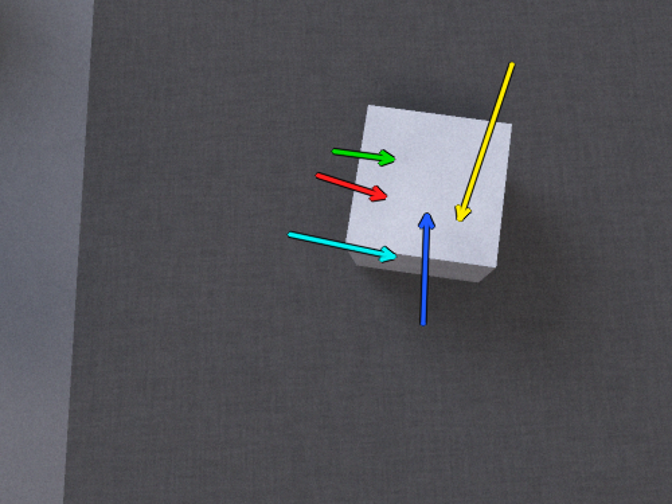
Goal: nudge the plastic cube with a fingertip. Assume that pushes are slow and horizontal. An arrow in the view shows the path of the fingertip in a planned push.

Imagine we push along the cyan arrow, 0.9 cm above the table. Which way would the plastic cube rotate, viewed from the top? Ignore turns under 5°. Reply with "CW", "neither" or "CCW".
CCW
